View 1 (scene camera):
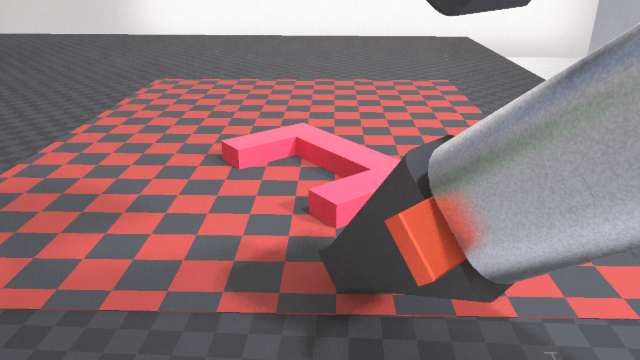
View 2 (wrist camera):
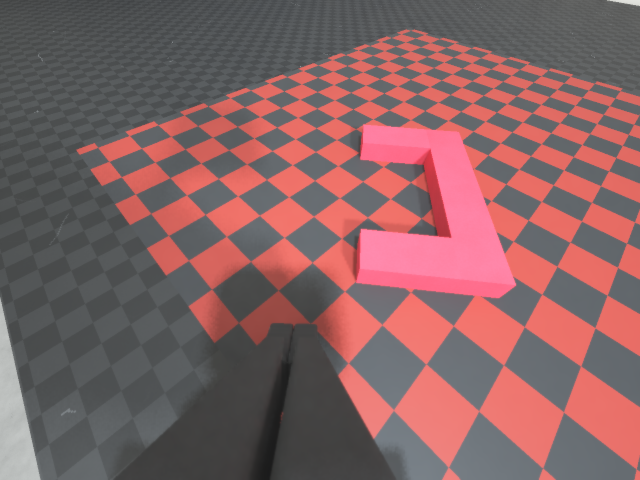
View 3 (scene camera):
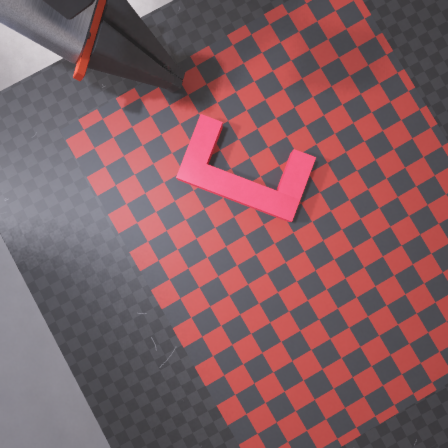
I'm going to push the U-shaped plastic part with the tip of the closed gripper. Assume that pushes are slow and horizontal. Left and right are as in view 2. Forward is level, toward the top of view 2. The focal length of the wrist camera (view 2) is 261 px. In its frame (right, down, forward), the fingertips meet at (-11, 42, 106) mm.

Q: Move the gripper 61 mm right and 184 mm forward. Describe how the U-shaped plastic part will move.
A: It slides, and turns clockwise by about 25° (seen from above).
